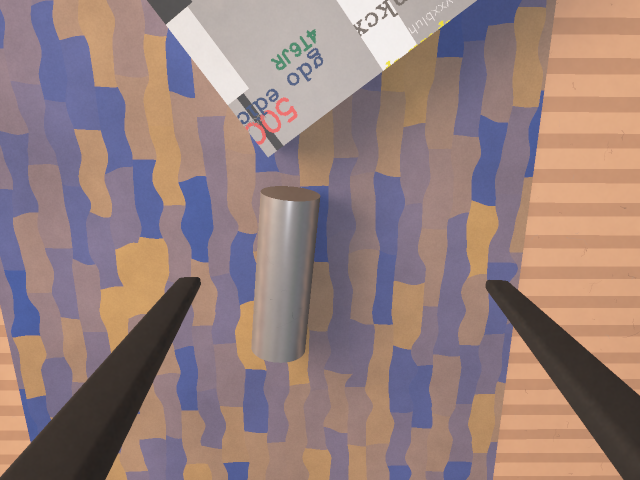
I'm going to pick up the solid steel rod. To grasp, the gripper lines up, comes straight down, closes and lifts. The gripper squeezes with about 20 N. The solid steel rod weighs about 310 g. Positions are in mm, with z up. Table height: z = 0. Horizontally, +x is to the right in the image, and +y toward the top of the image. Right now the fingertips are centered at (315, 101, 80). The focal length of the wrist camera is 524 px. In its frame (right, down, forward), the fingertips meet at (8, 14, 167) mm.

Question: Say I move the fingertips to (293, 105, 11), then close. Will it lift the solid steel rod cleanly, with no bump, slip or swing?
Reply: Yes.
